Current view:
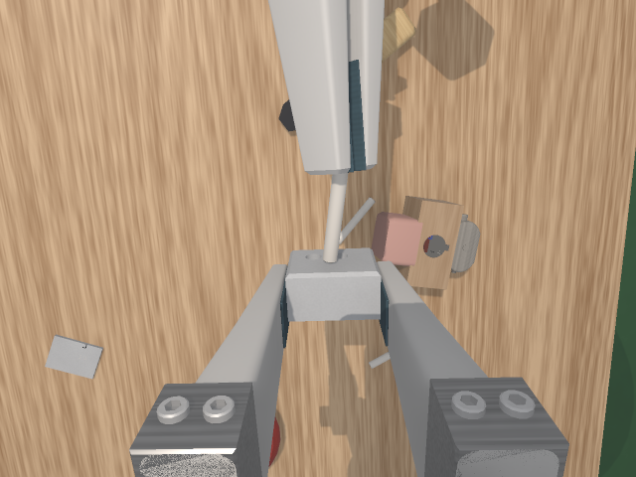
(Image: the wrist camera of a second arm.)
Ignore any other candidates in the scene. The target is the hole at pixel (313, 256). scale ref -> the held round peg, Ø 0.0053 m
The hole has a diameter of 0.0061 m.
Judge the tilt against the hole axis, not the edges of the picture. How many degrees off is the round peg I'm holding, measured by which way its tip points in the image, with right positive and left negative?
-8.1°
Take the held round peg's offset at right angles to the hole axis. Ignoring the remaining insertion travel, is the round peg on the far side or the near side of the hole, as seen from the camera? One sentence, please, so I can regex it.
It is on the near side.
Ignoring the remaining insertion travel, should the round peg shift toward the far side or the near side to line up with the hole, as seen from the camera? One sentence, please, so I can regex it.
It should shift toward the far side.
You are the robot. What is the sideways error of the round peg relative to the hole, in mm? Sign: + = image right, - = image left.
+5.9 mm
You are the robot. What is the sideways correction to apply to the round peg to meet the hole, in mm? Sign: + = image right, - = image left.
-5.9 mm
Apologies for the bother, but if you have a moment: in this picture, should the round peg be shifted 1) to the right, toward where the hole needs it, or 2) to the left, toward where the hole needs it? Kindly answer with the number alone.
2
